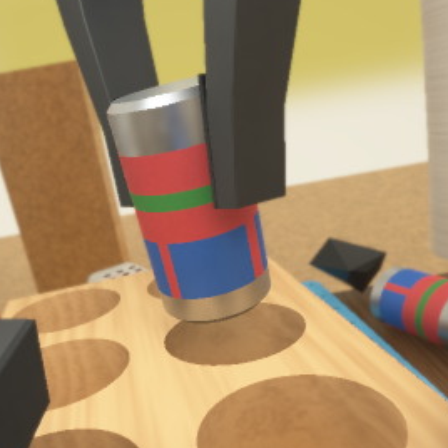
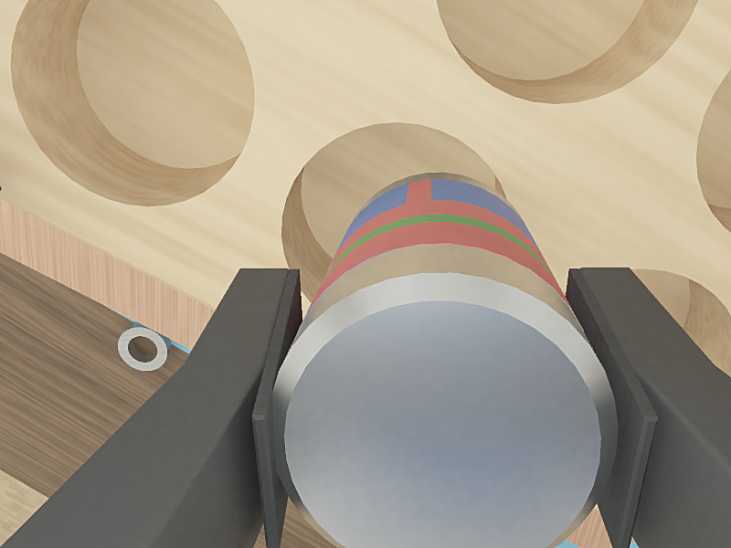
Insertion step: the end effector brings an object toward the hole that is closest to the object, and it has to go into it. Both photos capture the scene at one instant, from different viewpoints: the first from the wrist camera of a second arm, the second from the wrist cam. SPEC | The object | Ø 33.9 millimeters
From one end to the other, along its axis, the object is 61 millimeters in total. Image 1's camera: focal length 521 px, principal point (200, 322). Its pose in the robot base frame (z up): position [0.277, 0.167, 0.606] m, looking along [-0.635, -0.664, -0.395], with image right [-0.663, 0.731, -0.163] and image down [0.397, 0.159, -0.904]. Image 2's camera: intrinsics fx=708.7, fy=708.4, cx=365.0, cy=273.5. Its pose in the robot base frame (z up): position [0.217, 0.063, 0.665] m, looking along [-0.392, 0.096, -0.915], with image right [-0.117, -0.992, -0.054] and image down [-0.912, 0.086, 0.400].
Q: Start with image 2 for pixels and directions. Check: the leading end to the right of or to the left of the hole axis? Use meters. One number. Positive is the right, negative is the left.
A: 0.007
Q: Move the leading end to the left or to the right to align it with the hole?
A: Left
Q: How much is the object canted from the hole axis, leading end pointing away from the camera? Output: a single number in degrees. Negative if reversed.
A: 6
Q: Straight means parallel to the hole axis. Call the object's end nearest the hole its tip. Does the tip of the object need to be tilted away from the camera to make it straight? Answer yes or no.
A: no
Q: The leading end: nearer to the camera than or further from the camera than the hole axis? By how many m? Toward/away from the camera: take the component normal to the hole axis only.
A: Further, 0.002 m
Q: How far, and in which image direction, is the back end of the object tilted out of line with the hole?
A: 2° to the left
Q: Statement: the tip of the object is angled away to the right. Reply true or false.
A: true
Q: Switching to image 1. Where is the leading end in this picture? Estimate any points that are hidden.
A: (217, 298)
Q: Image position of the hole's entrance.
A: (233, 330)
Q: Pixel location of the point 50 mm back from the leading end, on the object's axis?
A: (179, 133)
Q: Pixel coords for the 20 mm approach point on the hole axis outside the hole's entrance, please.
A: (224, 268)
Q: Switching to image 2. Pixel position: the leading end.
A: (436, 265)
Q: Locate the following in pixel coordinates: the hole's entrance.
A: (395, 237)
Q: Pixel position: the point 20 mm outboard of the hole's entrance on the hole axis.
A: (393, 281)
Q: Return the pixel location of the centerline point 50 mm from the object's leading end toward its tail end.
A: (438, 394)
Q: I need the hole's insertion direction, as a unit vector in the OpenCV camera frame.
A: [0.05, -0.40, 0.91]
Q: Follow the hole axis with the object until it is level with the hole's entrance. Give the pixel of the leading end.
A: (434, 247)
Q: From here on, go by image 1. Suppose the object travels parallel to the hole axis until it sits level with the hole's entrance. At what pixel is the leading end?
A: (221, 323)
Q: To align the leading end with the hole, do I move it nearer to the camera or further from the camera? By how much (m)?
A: Nearer, 0.007 m
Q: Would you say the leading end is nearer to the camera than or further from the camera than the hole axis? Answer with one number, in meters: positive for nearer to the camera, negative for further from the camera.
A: -0.007
